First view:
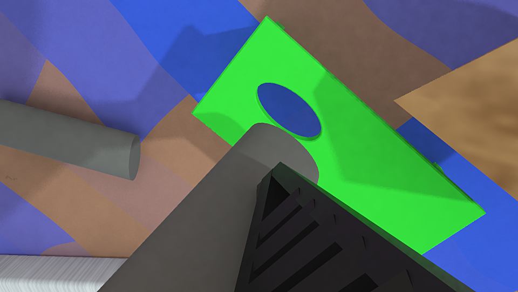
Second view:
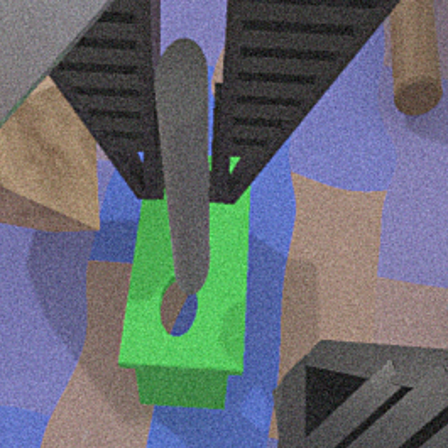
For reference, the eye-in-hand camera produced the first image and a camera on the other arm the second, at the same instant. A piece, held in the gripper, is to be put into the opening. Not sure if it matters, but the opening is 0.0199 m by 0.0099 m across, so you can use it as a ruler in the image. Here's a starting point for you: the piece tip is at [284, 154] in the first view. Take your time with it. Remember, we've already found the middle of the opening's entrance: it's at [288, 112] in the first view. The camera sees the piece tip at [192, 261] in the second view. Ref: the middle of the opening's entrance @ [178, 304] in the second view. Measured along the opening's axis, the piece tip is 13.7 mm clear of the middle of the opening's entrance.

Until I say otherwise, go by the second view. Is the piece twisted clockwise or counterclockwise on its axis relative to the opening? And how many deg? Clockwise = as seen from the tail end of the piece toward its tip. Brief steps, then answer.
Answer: Across its tip, its midline runs from [174, 260] to [210, 261]
Matched to the opening, that would run from [174, 260] to [209, 262]
So it's rolled about 1° counterclockwise
Answer: Counterclockwise, 1°
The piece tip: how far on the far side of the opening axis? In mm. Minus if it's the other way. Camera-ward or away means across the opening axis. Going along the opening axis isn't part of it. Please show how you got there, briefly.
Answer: The second view: tip at [192, 261], opening at [178, 304]
The first view: tip at [284, 154], opening at [288, 112]
Let g be the gap along the axis, d the offset away from the second view's camera, and s the offset to the right in the second view
s ≈ 3.4 mm
In the second view it looks 10.4 mm out along the axis: 0.58 g + 0.82 d - 0.01 s = 10.4
In the first view it looks 1.6 mm across the axis (right is positive): 0.93 d - 0.36 s = 1.6
Solving: g = 13.7 mm, d = 3.0 mm
Answer: +3.0
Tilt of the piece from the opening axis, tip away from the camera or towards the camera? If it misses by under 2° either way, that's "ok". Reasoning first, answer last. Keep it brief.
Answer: Tip at [192, 261]
50 mm back along its center line: [183, 105]
If it were straight, that would be at [193, 81]
The difference has a component of 22.3 px towards the camera
At about 3.83 px/mm, that's 22.3 / 3.83 = 5.8 mm
Its tail end leans asin(5.8 / 50) = 7° that way, so its tip points away from the camera
Answer: Away
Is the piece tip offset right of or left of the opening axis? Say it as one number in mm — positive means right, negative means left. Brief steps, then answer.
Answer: Tip at [192, 261], opening at [178, 304]
Gap along the axis ≈ 13.7 mm
Pushed straight in, it lands at [191, 294]
Its miss has a component of 12.9 px right
Scale that way ≈ 3.8 px/mm
Offset = 12.9 / 3.8 = 3.4 mm
Answer: +3.4
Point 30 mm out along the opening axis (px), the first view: [271, 172]
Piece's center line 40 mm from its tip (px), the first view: [223, 272]
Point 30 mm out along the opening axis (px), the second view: [177, 225]
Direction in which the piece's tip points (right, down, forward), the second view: [0.02, 0.35, 0.94]
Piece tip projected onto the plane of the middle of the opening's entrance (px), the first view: [290, 130]
